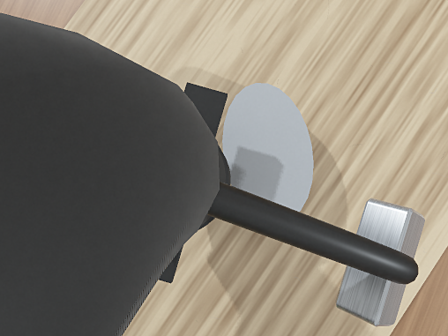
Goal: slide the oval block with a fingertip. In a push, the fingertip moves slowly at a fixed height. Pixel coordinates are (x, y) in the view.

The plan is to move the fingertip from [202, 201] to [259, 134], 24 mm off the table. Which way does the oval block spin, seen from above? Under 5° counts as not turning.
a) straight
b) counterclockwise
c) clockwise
c
